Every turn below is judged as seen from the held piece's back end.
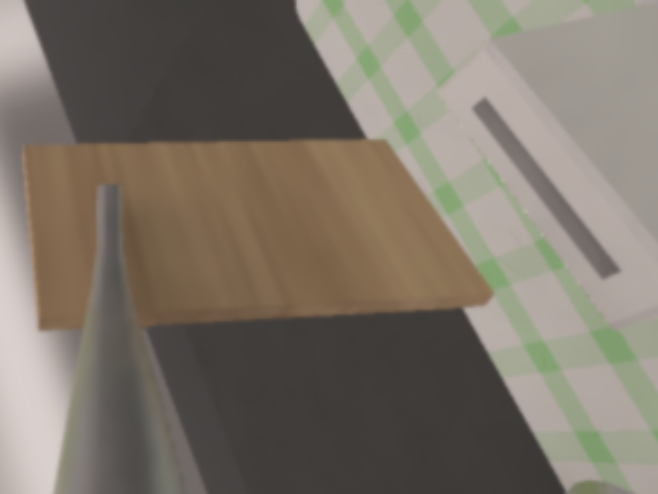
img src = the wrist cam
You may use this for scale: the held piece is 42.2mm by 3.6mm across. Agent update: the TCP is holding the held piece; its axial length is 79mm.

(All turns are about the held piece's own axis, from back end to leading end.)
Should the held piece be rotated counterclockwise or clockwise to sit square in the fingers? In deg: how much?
7° counterclockwise

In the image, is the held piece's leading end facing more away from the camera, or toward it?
away
